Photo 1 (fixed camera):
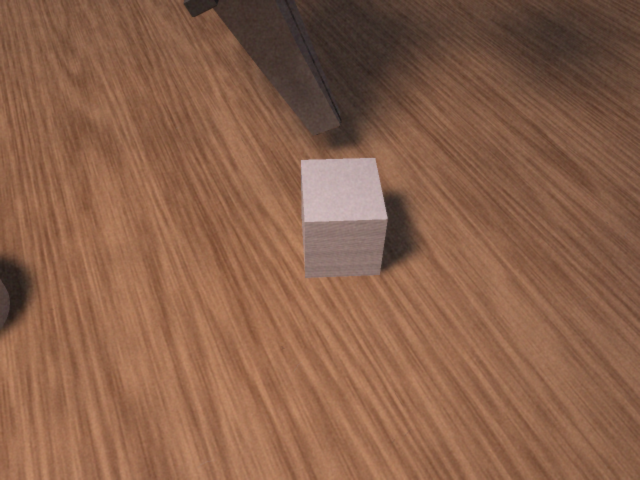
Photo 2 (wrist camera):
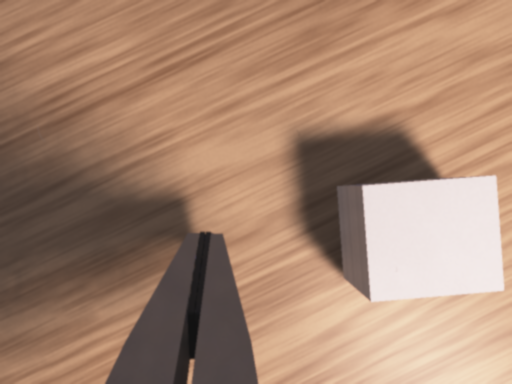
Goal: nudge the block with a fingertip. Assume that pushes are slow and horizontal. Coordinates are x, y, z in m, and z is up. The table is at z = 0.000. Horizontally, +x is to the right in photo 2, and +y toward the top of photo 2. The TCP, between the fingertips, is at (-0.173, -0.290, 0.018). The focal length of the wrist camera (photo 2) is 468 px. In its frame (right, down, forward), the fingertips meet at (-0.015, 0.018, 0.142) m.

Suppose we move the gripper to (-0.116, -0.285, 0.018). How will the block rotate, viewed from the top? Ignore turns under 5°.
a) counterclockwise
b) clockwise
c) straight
c

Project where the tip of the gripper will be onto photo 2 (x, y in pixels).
(391, 235)

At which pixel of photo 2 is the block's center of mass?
(411, 232)
